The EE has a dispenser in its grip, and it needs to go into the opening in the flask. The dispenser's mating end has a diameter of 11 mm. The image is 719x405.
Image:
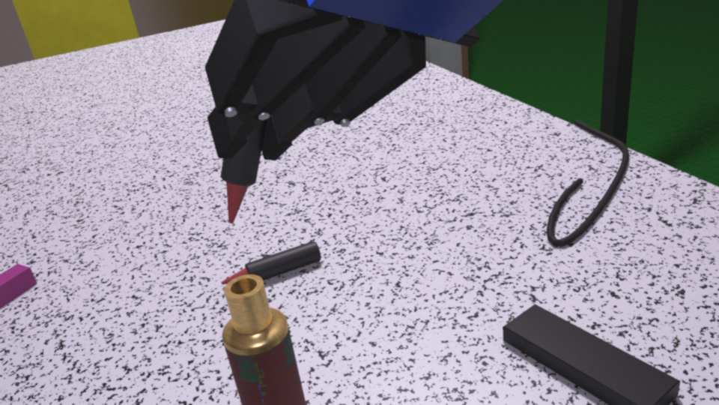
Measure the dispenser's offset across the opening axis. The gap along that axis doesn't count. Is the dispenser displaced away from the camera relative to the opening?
Yes

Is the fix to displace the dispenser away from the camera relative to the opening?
No

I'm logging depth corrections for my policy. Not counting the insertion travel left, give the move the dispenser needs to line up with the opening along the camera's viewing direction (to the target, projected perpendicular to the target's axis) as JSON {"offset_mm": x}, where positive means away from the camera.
{"offset_mm": -7.4}

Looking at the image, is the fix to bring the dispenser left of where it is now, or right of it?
The fix is to bring it left.

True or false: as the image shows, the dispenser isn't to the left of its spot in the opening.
True

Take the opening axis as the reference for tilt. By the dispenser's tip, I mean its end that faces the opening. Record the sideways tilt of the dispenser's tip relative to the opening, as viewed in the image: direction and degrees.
Left, 22°

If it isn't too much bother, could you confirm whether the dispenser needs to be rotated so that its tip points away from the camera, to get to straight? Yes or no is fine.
Yes

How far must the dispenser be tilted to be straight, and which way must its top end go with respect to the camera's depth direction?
8 degrees, top end toward the camera

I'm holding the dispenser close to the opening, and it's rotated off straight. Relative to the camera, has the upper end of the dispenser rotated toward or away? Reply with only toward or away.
away
